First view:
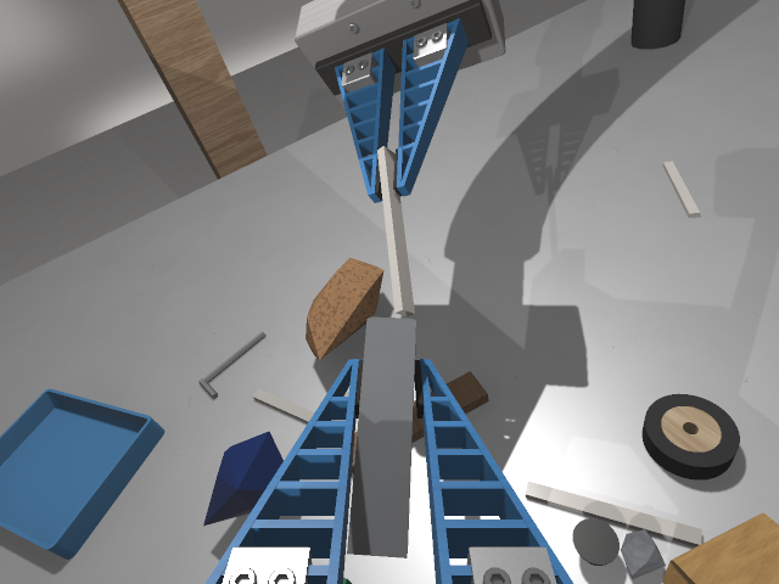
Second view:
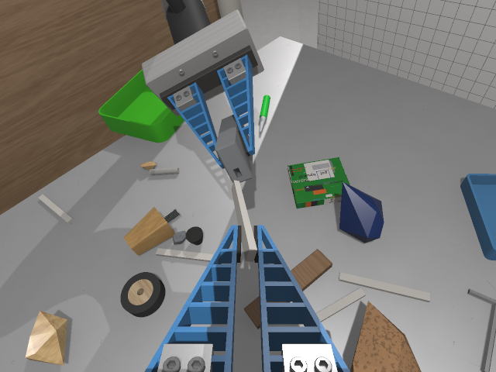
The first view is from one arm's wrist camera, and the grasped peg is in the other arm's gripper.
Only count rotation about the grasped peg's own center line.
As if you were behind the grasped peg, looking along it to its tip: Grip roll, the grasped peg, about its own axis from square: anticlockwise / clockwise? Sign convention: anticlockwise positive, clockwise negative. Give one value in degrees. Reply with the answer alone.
-15
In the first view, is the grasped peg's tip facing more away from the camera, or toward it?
toward
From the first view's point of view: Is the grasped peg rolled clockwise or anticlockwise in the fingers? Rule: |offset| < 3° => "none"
anticlockwise
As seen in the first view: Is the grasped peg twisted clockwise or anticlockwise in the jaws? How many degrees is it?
15° anticlockwise
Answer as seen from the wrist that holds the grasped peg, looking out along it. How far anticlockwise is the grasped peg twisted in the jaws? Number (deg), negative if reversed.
-15
